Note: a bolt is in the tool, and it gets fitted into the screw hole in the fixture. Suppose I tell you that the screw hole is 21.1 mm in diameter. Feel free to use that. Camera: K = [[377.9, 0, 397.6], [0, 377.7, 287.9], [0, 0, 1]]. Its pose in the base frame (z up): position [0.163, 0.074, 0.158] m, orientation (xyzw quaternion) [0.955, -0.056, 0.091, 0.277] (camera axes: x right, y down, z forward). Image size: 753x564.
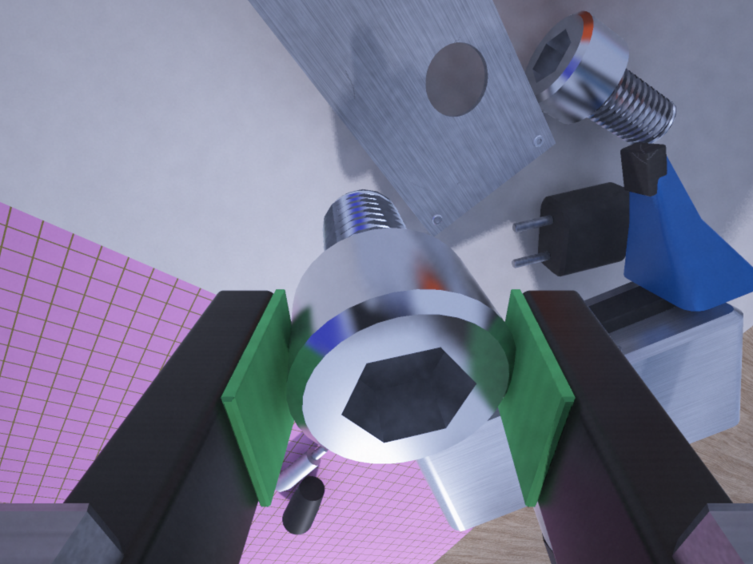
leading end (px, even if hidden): (362, 226)
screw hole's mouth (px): (457, 81)
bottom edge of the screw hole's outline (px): (454, 116)
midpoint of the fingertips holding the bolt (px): (398, 341)
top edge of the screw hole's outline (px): (459, 42)
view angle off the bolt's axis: 24°
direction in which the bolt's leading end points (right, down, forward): [-0.19, -0.53, 0.83]
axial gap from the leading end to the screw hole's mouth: 42.0 mm
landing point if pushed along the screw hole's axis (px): (346, 179)
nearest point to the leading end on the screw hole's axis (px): (518, 92)
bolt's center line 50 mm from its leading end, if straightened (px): (406, 359)

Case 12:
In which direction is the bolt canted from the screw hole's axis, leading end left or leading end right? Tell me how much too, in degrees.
right, 1°

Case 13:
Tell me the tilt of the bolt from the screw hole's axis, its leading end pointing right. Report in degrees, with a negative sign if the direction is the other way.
1

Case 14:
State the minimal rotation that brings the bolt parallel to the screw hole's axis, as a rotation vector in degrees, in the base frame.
[-1, 1, 0]

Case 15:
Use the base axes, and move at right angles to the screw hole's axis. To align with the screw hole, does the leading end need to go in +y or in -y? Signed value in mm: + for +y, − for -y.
27.3

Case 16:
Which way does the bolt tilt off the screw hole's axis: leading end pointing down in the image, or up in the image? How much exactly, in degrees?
up, 1°

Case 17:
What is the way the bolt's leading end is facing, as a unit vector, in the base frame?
[0.02, 0.01, -1.00]

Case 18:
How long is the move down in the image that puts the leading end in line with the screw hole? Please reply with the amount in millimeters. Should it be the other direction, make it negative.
-29.5

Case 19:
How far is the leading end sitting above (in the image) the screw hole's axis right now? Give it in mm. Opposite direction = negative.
-29.5
